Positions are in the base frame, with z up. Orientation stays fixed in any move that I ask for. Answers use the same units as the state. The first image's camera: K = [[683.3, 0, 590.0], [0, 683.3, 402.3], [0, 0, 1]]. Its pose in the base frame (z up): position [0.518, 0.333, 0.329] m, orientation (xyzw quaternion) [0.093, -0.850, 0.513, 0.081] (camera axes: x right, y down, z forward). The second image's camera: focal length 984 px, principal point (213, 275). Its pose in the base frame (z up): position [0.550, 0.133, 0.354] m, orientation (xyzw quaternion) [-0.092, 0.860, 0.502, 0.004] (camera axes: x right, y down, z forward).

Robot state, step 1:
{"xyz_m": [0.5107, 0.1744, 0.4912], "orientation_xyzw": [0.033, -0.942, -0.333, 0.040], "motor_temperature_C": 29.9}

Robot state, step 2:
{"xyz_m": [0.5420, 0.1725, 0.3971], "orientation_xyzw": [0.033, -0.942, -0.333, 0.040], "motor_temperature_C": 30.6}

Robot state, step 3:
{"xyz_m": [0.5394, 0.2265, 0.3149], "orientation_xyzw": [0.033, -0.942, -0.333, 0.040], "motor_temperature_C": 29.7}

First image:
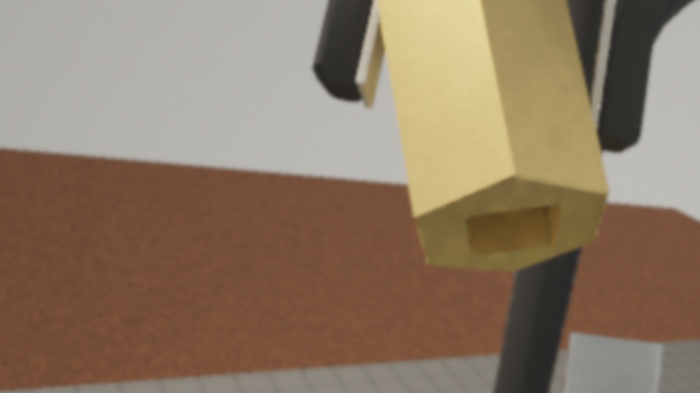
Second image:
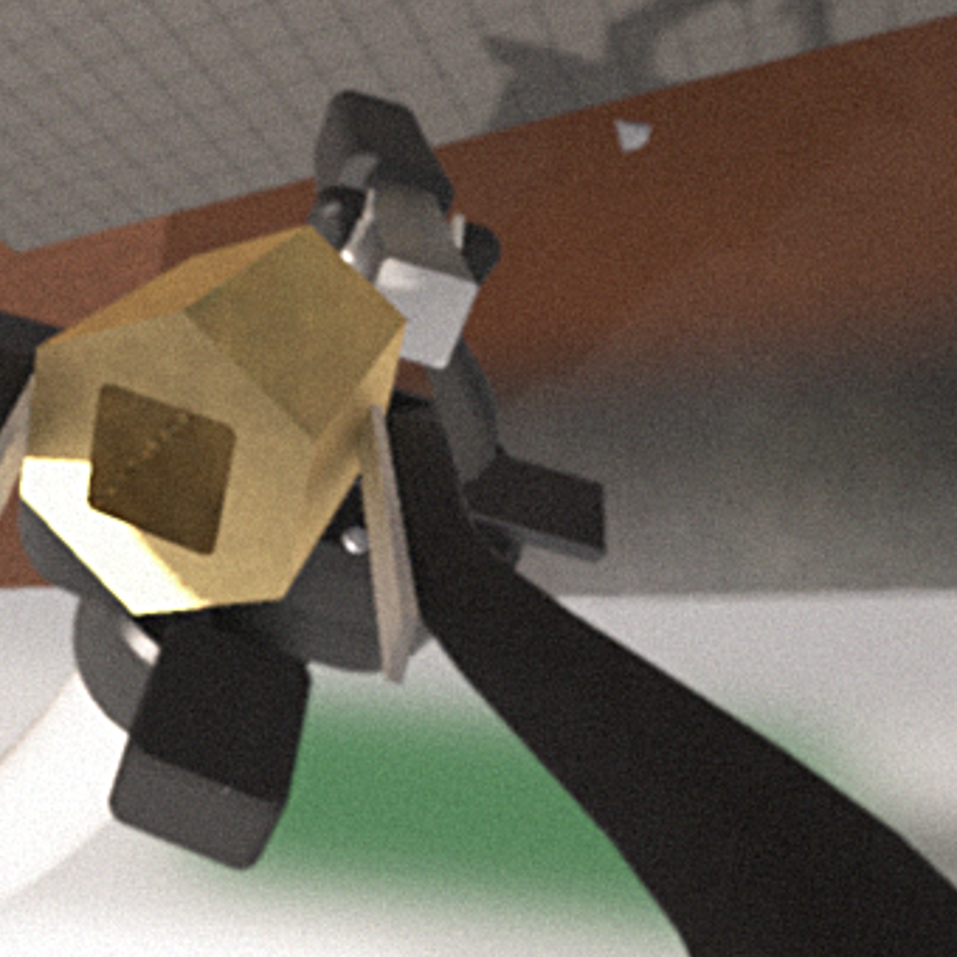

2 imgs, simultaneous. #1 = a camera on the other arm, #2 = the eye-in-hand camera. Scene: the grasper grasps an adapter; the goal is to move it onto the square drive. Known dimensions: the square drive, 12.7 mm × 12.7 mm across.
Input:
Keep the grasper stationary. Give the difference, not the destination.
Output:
[0.0000, 0.0000, 0.0000]
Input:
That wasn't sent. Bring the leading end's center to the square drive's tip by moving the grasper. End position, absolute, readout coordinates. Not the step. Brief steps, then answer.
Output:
Now at [0.5394, 0.2265, 0.3149]
Move by [-0.0183, 0.0072, -0.0111]
x: 0.5394 - 0.0183 = 0.5211
y: 0.2265 + 0.0072 = 0.2337
z: 0.3149 - 0.0111 = 0.3038
Answer: [0.5211, 0.2337, 0.3038]
